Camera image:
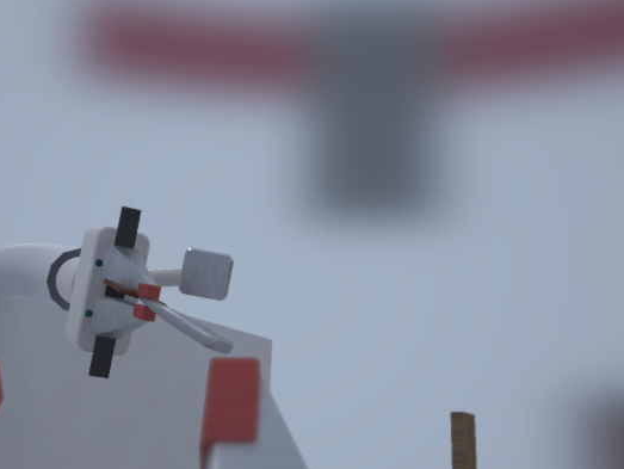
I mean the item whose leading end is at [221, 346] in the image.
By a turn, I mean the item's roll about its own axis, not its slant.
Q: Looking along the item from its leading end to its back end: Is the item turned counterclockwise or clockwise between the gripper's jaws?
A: clockwise
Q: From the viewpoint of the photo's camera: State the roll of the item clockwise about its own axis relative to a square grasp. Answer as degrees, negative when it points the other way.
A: 9
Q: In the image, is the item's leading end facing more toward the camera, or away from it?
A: toward
